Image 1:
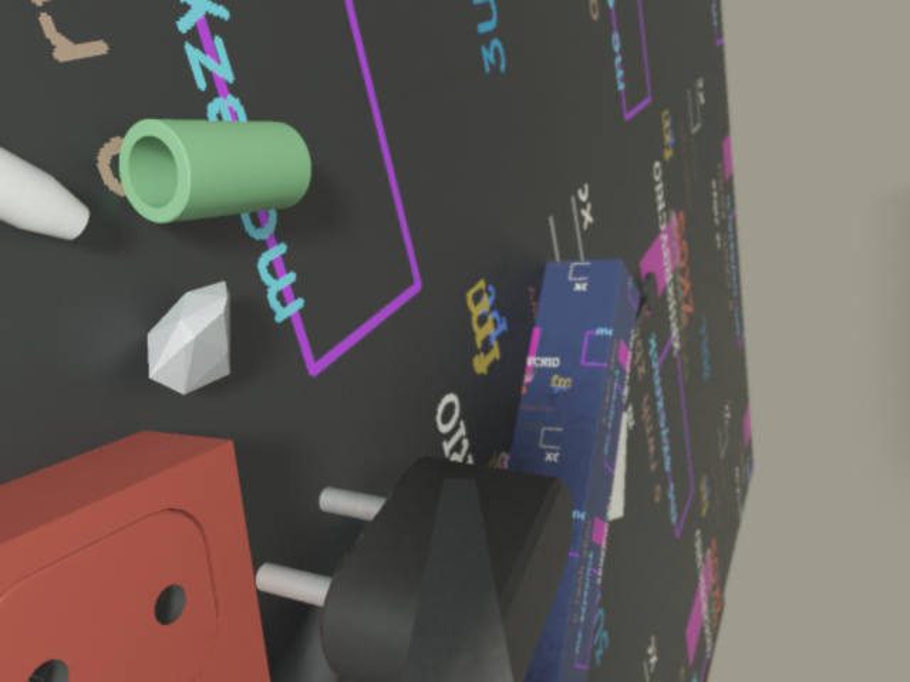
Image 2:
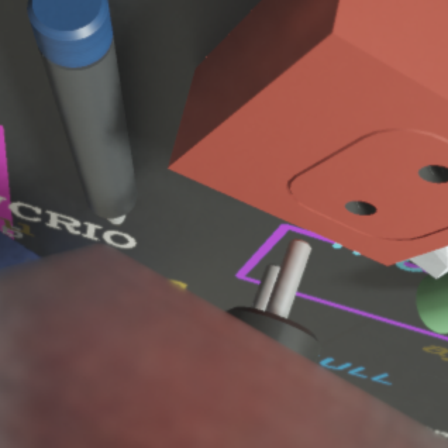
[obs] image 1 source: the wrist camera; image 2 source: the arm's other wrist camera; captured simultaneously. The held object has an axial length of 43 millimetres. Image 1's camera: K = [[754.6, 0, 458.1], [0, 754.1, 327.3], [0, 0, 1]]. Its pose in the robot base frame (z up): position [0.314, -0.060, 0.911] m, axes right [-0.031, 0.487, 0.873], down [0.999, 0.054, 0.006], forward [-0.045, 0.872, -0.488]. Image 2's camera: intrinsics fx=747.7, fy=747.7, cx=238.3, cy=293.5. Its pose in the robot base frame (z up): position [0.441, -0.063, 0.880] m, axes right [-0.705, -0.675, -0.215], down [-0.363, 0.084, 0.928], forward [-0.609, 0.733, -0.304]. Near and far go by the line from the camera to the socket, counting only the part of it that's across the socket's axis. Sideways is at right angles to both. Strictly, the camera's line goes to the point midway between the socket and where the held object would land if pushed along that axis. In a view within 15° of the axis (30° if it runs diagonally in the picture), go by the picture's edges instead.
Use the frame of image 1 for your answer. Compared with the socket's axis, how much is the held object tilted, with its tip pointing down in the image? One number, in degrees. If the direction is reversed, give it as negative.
-1

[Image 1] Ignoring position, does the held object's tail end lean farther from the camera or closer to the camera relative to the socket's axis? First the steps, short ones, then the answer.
Tip at (295, 534)
30 mm back along its center line: (456, 570)
If it were straight, that would be at (447, 562)
The difference has a component of 11.9 px farther from the camera
At about 3.15 px/mm, that's 11.9 / 3.15 = 3.8 mm
Its tail end leans asin(3.8 / 30) = 7° that way, so its tip points closer to the camera
Answer: Farther

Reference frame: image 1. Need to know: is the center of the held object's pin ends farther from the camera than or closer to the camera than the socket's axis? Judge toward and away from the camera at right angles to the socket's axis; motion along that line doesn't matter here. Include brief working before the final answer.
Image 1: tip at (295, 534), socket at (114, 640)
Image 2: tip at (287, 256), socket at (396, 192)
Let g be the gap along the axis, d the offset away from image 1's camera, and s the offset downward in image 1
s ≈ -20.3 mm
In image 1 it looks 19.7 mm out along the axis: 0.66 g + 0.75 d + 0.1 s = 19.7
In image 2 it looks -19.1 mm across the axis (right is positive): -0.96 d - 0.29 s = -19.1
Solving: g = 3.3 mm, d = 26.0 mm
Answer: Farther

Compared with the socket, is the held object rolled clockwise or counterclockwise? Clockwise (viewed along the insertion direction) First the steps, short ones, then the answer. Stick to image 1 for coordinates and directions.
Across its tip, its midline runs from (254, 585) to (330, 490)
Matched to the socket, that would run from (251, 568) to (332, 506)
So it's rolled about 16° counterclockwise
Answer: Counterclockwise
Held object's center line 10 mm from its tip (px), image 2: (271, 301)
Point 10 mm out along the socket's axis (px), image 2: (386, 247)
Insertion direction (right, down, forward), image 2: [0.21, -0.93, 0.30]
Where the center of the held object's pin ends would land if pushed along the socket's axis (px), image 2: (291, 240)
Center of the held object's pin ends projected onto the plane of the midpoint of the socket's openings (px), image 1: (280, 532)
